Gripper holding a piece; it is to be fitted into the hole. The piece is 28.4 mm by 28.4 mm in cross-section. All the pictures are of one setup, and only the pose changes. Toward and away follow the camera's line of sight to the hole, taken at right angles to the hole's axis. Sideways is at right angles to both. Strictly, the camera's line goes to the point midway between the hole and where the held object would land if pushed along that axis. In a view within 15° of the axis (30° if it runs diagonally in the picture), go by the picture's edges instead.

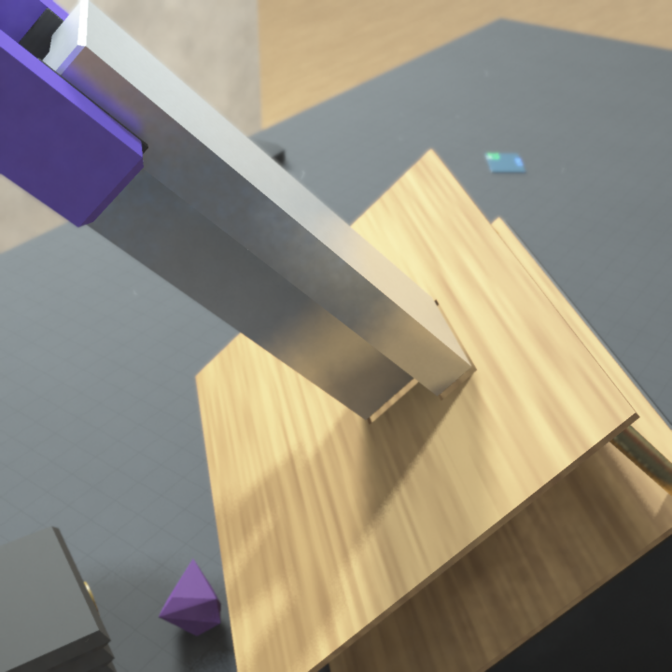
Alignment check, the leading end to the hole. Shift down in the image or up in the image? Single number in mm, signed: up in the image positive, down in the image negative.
0
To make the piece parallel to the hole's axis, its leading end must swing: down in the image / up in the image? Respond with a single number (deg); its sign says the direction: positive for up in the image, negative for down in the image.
0.0
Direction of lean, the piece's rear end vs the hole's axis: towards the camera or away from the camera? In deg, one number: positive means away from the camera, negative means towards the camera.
0.0
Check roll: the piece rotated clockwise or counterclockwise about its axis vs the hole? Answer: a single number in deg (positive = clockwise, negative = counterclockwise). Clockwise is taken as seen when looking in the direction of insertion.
0.0
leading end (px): [407, 371]
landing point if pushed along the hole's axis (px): [409, 373]
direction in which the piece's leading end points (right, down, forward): [0.67, 0.51, 0.53]
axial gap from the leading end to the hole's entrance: 1 mm

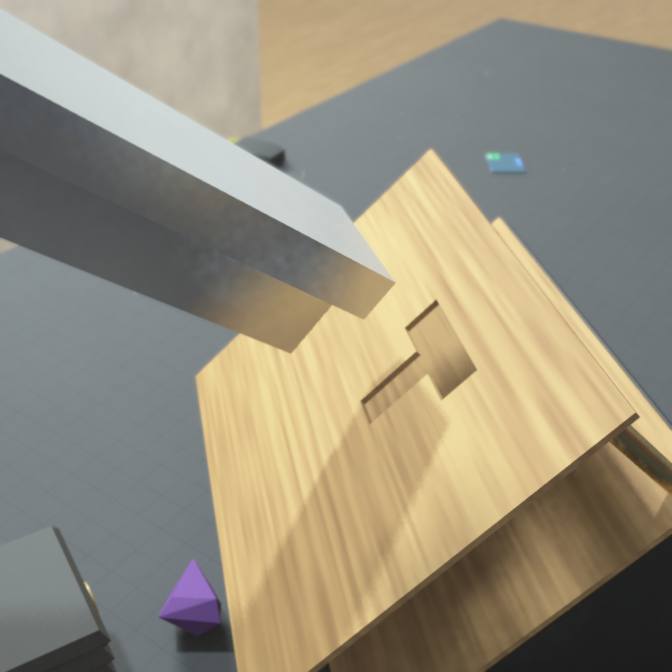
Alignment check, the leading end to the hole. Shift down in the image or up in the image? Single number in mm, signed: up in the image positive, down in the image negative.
-3
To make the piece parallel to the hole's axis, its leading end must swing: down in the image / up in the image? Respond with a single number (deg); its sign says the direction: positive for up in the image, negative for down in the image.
-9.9
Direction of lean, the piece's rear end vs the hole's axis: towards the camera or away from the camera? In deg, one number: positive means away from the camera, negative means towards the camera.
-9.6
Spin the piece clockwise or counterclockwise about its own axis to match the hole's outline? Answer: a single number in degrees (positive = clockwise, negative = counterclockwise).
1.4
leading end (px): [327, 294]
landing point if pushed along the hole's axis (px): [420, 367]
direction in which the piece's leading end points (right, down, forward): [0.69, 0.30, 0.65]
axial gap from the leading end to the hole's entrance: 32 mm

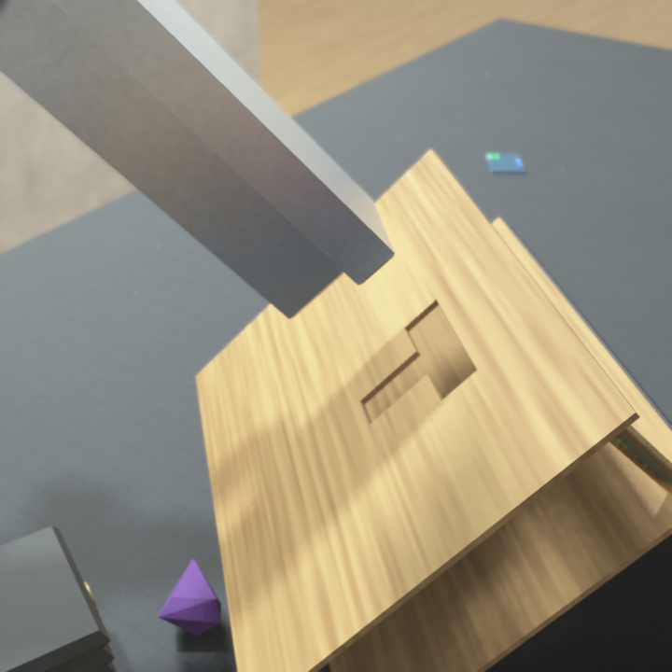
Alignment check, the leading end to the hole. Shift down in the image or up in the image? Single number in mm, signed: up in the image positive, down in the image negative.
-8
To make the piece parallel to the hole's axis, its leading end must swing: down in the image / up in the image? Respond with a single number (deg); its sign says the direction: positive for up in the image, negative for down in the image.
3.4
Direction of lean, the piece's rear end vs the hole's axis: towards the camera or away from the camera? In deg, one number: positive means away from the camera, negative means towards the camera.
6.3
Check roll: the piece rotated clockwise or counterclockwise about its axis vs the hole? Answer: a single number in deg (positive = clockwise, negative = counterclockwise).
1.0
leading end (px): [337, 270]
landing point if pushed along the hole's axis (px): [423, 341]
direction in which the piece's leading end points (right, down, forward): [0.68, 0.59, 0.44]
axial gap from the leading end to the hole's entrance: 30 mm

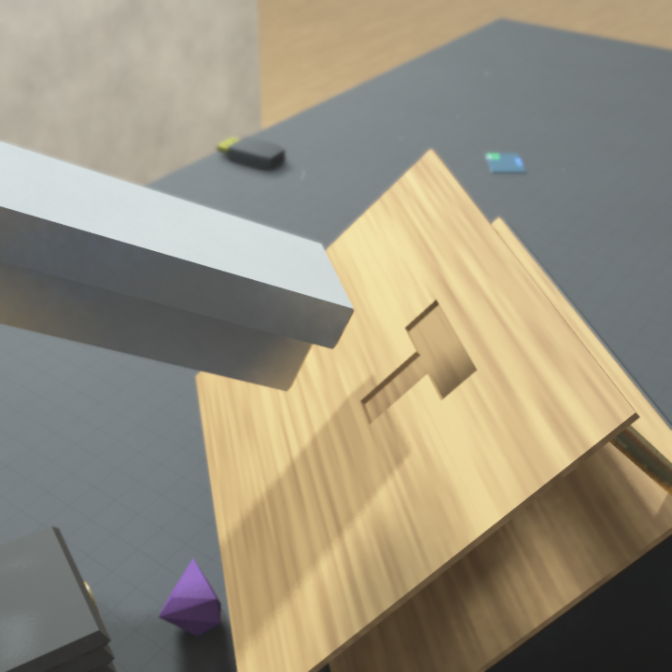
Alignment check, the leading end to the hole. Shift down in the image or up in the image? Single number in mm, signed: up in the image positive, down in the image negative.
5
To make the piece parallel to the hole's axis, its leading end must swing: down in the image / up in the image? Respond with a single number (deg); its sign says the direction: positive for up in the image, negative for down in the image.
-19.8
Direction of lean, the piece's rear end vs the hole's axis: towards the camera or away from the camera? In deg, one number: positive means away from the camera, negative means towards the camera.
6.0
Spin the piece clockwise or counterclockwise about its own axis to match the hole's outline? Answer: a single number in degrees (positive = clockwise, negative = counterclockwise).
1.9
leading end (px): [312, 330]
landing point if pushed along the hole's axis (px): [392, 389]
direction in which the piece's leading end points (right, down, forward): [0.88, 0.24, 0.42]
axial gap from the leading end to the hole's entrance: 27 mm

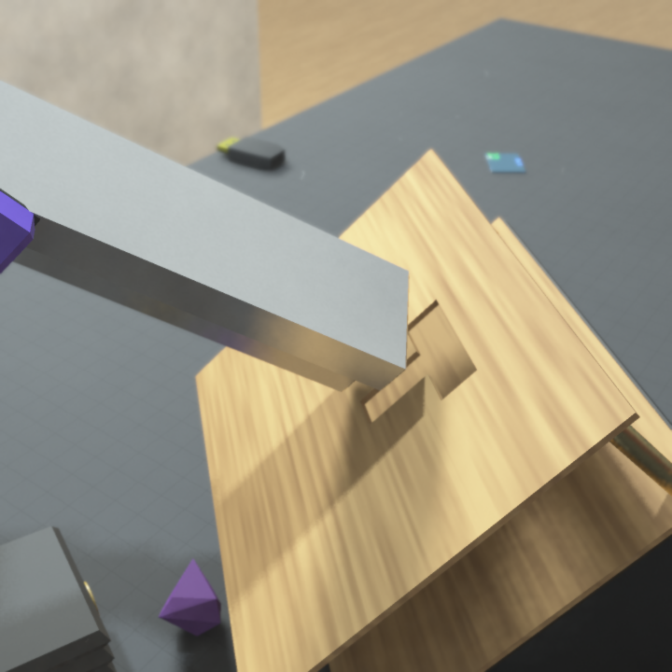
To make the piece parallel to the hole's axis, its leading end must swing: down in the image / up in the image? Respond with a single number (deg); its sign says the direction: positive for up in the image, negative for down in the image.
-13.5
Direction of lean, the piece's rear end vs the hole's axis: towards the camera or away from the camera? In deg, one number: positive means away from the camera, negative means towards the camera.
10.8
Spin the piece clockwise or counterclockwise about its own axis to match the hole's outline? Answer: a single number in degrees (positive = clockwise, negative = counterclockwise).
-23.7
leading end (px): [376, 350]
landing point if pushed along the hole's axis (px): [394, 364]
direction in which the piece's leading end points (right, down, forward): [0.86, 0.36, 0.35]
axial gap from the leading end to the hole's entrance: 7 mm

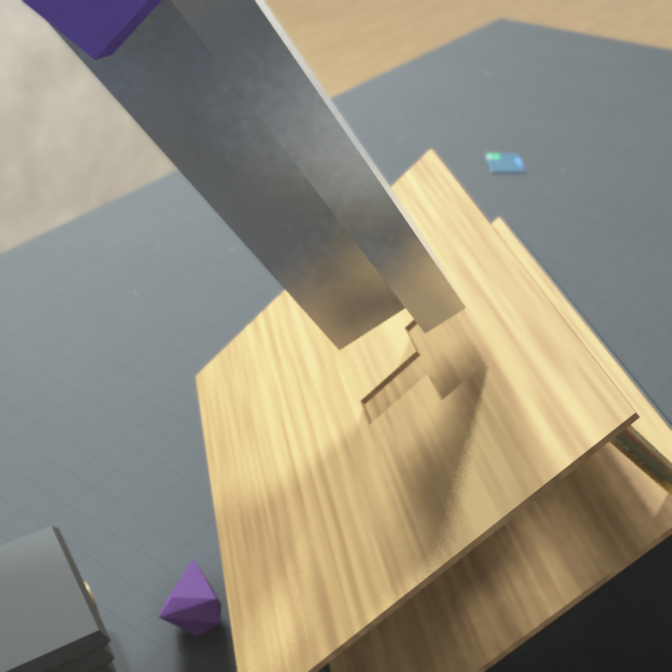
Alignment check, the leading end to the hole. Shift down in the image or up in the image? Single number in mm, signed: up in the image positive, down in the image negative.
-9
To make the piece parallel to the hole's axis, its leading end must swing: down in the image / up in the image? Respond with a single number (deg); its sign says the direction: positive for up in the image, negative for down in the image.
9.3
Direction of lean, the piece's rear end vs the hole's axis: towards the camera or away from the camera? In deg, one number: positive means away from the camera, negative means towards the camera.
-7.9
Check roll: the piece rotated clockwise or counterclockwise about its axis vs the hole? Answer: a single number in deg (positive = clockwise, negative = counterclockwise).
1.4
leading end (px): [389, 306]
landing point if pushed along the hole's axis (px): [437, 345]
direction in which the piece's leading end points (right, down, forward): [0.50, 0.58, 0.64]
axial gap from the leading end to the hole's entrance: 17 mm

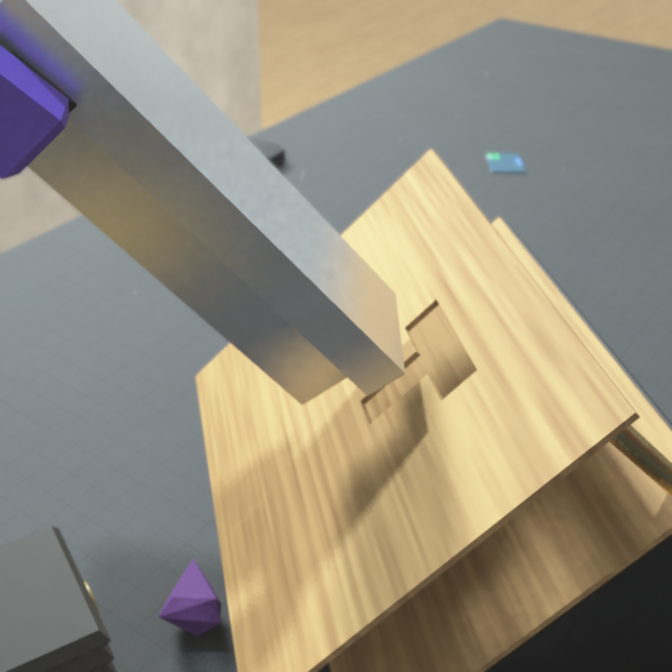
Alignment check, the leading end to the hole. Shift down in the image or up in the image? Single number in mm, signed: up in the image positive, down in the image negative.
6
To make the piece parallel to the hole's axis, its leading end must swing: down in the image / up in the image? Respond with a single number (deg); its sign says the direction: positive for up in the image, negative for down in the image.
5.7
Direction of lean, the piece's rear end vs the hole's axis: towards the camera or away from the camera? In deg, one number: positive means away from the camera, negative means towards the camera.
3.0
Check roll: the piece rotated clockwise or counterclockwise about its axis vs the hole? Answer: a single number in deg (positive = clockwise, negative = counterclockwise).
10.9
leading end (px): [352, 364]
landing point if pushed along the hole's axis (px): [388, 391]
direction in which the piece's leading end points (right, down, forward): [0.63, 0.60, 0.49]
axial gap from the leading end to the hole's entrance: 13 mm

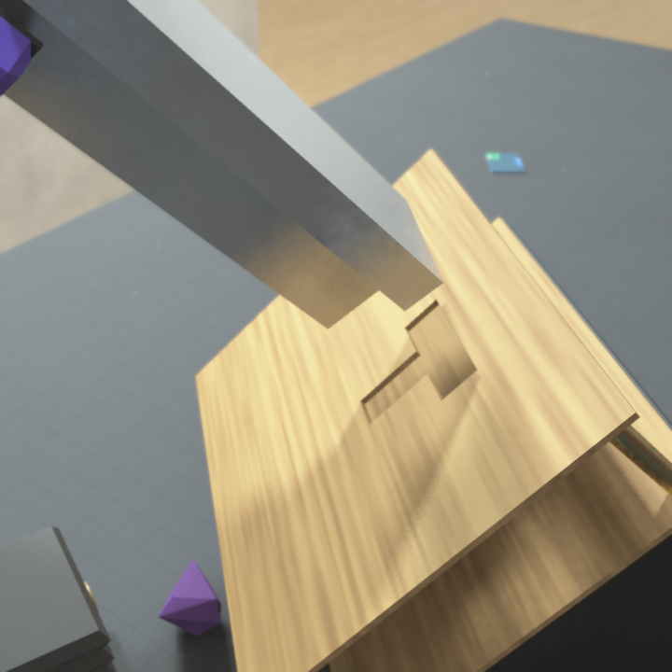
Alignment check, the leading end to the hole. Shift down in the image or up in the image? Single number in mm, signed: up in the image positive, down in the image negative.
-11
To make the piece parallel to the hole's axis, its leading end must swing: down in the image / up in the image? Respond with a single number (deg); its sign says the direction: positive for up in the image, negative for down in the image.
-0.6
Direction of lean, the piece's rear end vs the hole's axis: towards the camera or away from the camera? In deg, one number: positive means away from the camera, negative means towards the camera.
-6.9
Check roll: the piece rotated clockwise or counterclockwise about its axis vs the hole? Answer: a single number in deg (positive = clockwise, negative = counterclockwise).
6.9
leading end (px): [375, 280]
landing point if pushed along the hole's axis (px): [440, 335]
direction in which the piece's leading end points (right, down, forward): [0.63, 0.45, 0.63]
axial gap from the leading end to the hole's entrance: 23 mm
